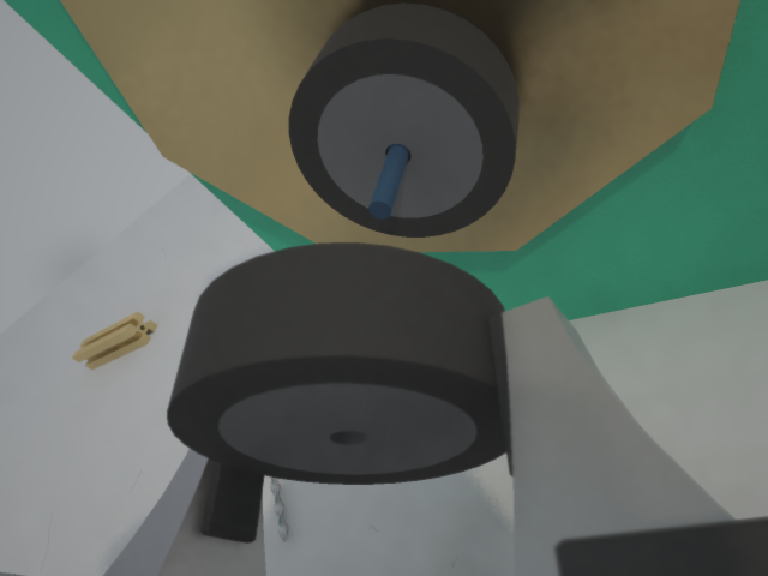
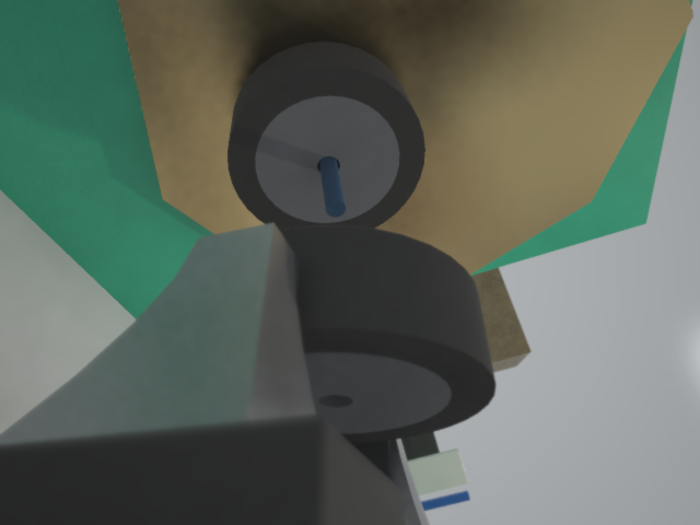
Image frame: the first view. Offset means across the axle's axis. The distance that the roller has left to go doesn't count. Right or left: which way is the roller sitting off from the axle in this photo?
right
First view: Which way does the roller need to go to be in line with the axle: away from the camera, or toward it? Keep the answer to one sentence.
It needs to go toward the camera.
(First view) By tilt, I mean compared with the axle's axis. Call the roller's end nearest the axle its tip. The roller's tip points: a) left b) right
a
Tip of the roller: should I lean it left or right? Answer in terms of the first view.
Right.
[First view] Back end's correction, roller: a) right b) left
b
